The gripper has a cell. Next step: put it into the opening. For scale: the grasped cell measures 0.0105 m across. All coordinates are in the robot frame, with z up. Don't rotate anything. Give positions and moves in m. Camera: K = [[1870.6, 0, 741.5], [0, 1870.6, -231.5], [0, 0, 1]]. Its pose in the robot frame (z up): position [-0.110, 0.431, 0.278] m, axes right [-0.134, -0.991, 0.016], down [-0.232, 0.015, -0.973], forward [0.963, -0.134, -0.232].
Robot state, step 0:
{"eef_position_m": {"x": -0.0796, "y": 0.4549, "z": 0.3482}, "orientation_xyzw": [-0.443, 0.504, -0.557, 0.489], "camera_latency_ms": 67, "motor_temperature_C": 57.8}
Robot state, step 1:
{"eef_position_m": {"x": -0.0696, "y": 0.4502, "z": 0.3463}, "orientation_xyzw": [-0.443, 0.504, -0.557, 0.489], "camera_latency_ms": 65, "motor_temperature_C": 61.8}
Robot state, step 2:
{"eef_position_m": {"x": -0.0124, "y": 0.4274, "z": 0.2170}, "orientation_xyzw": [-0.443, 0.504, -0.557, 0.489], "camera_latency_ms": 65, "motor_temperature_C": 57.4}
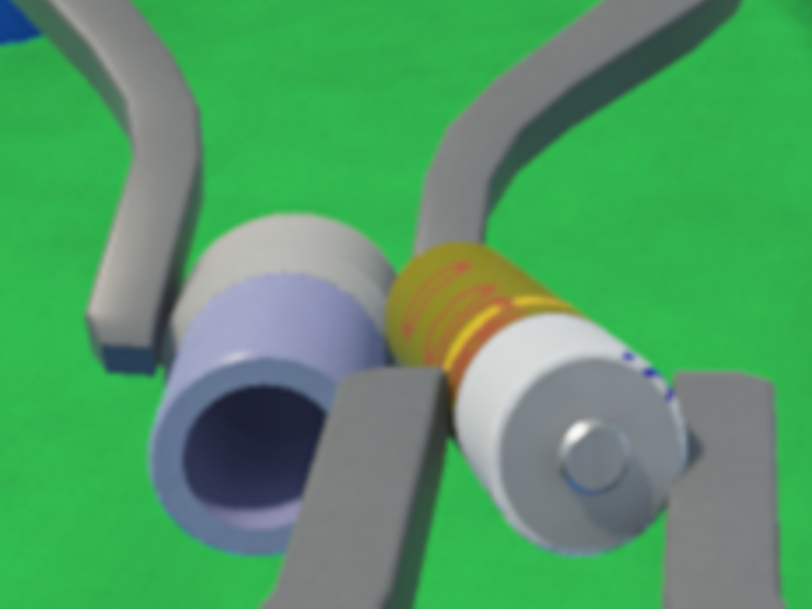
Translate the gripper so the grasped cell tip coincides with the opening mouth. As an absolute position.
{"x": -0.0113, "y": 0.4419, "z": 0.2054}
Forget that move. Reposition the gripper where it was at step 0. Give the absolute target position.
{"x": -0.0796, "y": 0.4549, "z": 0.3482}
